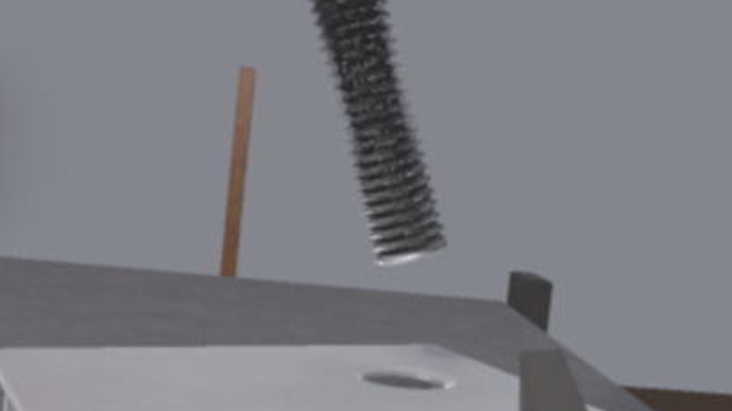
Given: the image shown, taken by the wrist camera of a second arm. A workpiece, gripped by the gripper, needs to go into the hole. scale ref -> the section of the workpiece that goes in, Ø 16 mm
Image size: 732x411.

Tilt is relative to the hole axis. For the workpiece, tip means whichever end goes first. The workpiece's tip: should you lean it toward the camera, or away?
toward
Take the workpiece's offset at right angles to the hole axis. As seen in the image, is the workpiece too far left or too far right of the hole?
Too far left
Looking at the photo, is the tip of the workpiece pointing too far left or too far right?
It's pointing too far right.
